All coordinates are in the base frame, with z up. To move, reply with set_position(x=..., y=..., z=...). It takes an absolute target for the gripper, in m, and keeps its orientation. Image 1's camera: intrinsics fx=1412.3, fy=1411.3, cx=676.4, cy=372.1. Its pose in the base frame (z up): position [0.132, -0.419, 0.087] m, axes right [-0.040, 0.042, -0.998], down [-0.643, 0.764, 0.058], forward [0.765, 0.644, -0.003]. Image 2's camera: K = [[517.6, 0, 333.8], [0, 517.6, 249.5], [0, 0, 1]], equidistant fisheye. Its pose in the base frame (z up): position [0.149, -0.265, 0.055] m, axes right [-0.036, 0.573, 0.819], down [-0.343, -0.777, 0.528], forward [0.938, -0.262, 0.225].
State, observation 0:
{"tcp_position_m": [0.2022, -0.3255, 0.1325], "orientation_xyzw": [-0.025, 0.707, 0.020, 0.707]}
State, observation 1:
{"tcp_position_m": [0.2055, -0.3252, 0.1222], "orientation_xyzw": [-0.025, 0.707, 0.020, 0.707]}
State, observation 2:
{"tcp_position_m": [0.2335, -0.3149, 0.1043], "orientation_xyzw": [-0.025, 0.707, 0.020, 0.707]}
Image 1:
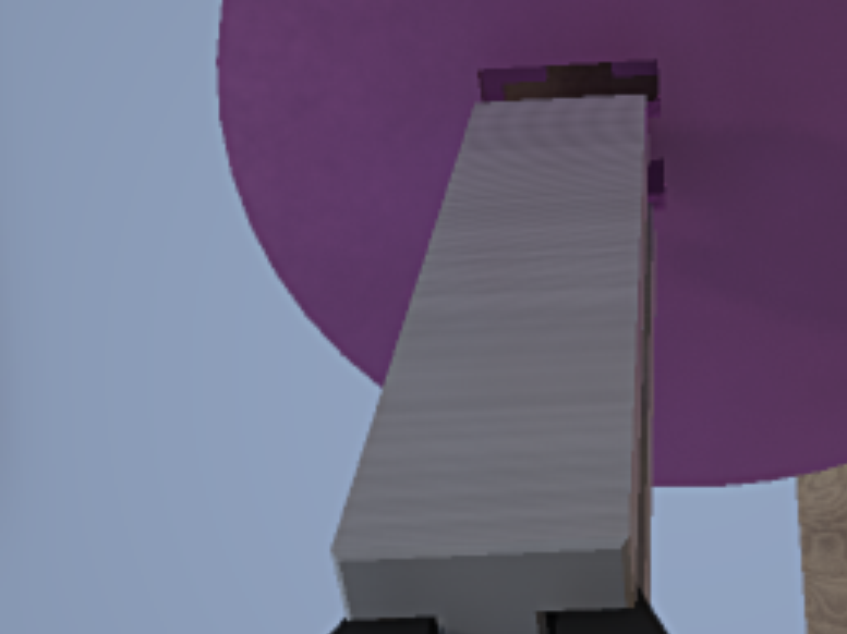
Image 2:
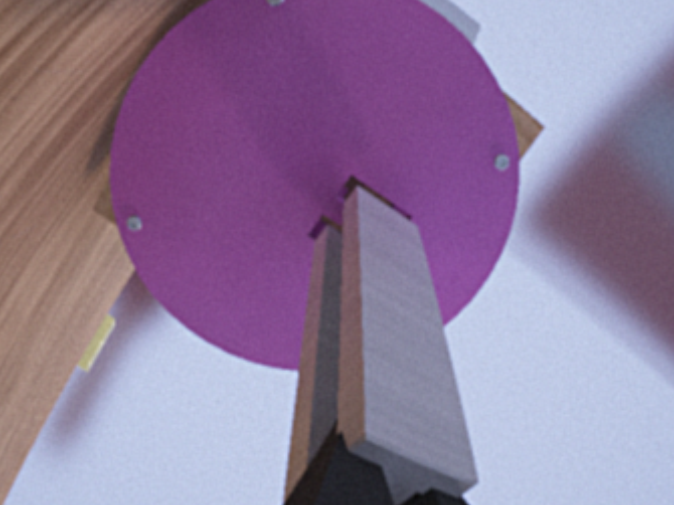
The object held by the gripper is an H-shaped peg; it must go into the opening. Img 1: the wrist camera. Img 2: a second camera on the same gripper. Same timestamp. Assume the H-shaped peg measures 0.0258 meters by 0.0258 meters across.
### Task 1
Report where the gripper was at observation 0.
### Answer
[0.2022, -0.3255, 0.1325]
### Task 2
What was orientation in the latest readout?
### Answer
[-0.025, 0.707, 0.020, 0.707]
